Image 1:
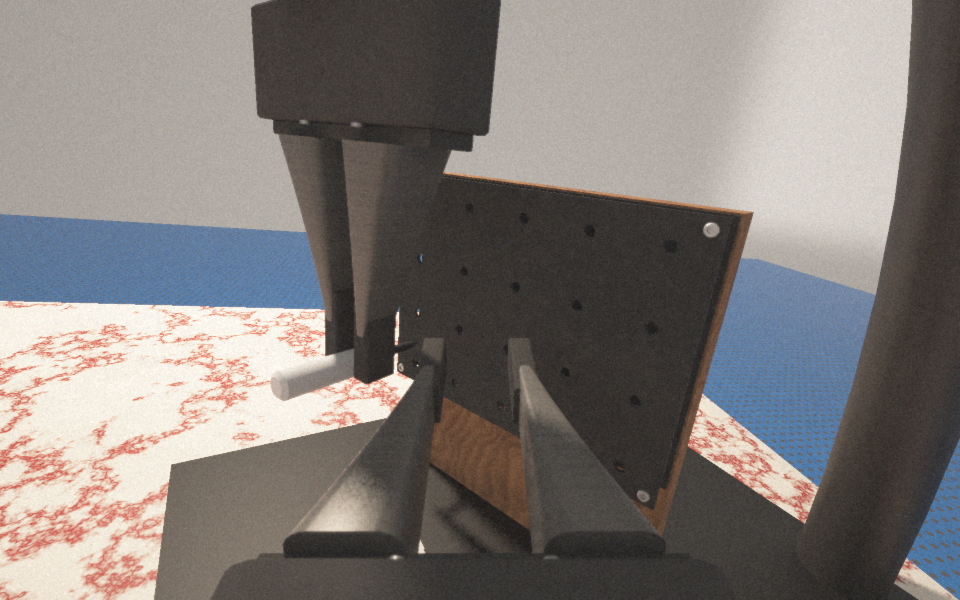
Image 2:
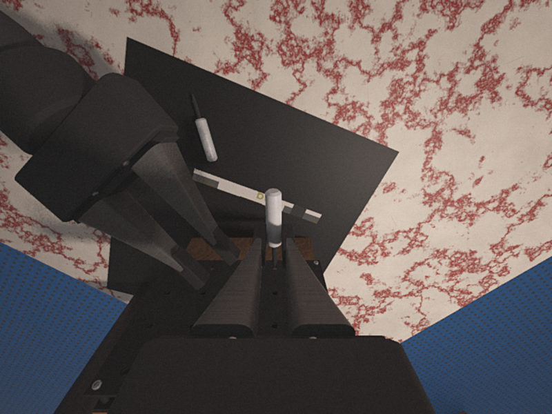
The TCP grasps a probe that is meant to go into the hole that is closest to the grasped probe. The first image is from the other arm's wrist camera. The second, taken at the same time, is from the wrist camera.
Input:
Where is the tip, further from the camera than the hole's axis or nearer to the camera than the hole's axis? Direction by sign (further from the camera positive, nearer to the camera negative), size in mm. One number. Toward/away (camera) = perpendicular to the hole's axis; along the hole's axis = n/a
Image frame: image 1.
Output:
-0.7
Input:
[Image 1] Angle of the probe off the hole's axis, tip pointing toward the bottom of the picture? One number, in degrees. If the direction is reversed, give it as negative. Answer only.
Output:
1
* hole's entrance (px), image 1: [458, 329]
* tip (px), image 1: [417, 342]
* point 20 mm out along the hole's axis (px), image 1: [435, 338]
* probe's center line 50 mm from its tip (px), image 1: [336, 368]
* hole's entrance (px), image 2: [274, 292]
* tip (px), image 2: [274, 267]
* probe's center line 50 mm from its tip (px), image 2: [273, 221]
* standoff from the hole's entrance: 34.0 mm
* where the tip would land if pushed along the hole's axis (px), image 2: [274, 293]
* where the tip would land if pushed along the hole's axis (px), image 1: [459, 327]
